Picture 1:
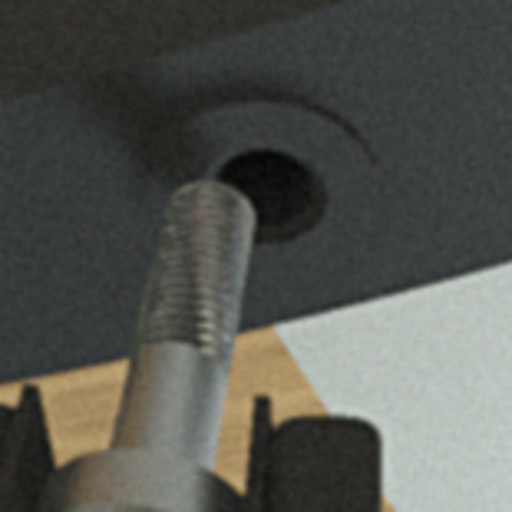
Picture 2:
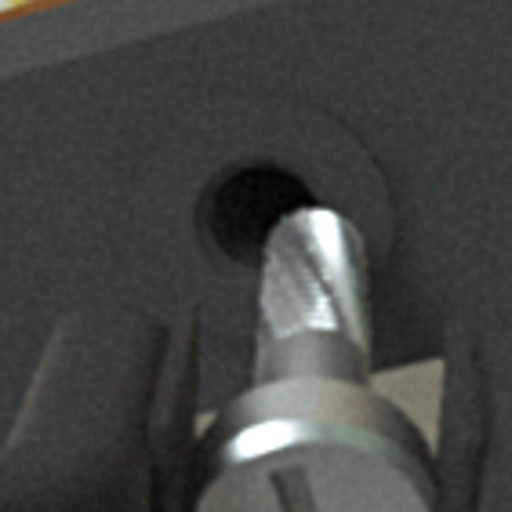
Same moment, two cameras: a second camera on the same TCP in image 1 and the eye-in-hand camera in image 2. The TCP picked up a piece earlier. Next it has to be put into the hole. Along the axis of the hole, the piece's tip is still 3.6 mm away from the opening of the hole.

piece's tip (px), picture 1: [211, 214]
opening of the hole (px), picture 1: [263, 196]
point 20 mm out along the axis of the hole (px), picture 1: [252, 350]
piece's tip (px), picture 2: [315, 253]
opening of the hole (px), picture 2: [263, 223]
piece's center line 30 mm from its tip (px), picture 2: [313, 442]
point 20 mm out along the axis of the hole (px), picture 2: [239, 323]
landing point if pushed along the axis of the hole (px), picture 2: [317, 237]
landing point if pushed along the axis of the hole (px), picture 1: [214, 188]
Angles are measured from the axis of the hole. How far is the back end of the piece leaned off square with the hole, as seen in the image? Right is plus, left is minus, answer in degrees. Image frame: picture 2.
3°
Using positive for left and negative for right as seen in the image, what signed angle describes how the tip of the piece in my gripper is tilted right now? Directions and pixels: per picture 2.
3°
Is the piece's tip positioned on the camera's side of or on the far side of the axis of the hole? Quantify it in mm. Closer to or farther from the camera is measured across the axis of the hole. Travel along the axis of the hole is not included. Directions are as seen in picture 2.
far side, 0.3 mm
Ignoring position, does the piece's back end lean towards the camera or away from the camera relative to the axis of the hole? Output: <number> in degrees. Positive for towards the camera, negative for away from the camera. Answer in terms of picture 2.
-1
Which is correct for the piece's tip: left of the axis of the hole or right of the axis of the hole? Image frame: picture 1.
left
